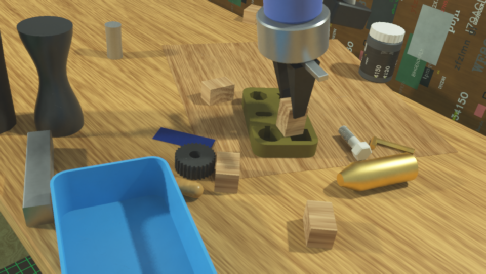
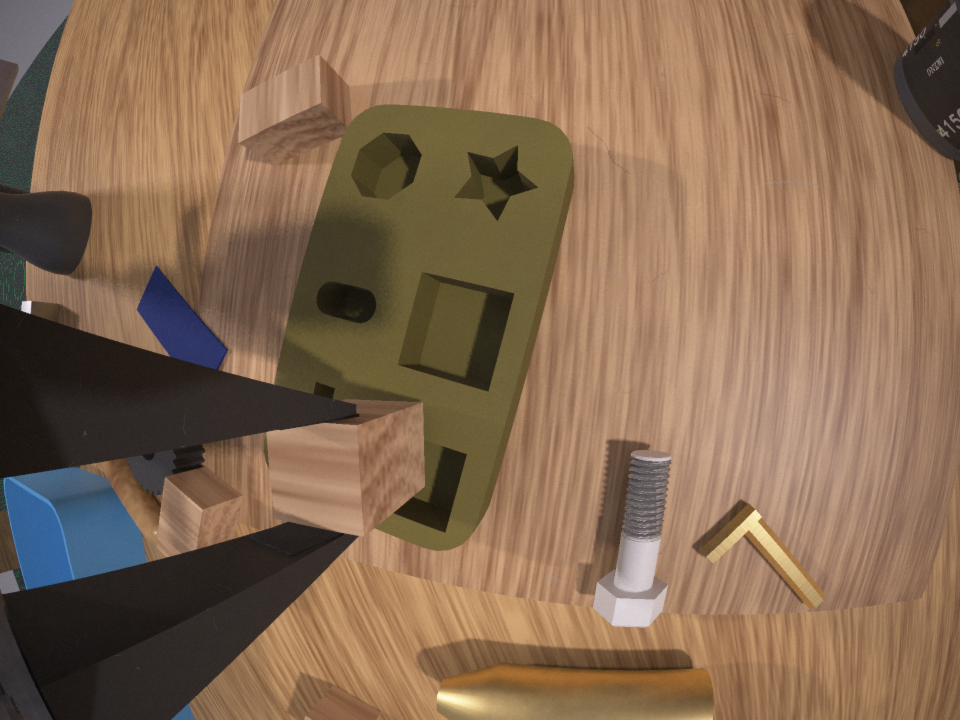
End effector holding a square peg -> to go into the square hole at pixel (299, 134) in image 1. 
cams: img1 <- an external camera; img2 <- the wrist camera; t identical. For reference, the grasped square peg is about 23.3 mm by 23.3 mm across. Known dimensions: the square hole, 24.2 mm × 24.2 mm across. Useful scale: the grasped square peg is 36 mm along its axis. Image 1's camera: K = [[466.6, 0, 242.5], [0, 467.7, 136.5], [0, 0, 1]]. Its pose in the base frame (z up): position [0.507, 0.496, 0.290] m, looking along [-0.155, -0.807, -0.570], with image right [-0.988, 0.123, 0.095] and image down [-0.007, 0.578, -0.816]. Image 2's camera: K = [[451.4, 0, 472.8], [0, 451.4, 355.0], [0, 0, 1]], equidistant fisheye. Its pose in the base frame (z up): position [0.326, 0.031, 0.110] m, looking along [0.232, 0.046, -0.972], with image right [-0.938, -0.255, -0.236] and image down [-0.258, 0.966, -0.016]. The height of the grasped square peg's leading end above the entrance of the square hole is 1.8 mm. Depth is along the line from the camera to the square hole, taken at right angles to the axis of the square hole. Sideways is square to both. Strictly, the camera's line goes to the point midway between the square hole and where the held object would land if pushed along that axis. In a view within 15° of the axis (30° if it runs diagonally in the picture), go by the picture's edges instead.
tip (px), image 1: (289, 129)
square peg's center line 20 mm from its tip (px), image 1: (292, 115)
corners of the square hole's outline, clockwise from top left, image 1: (287, 128), (307, 128), (312, 141), (291, 141)
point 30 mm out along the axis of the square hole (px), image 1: (304, 112)
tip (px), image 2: (384, 442)
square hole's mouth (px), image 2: (415, 480)
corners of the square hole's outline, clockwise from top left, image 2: (386, 426), (467, 454), (445, 532), (369, 503)
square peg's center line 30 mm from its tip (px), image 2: (327, 469)
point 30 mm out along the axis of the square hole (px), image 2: (367, 512)
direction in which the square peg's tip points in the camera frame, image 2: [0.25, -0.03, 0.97]
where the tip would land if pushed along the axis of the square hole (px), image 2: (387, 441)
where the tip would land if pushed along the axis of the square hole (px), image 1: (289, 130)

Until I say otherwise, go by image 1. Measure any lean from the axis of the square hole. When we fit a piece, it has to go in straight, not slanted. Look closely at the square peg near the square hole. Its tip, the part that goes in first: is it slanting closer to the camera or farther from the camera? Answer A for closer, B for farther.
B

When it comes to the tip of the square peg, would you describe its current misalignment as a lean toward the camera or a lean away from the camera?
Away

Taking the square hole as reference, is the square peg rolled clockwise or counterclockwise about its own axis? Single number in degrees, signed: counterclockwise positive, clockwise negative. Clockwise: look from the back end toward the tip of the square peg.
+15

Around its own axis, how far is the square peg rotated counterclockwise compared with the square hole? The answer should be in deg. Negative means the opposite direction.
+15

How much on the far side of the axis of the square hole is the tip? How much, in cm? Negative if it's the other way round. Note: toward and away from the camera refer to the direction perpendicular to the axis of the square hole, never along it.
+0.44

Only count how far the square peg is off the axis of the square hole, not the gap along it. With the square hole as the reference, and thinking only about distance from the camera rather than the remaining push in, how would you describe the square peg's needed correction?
Closer to the camera
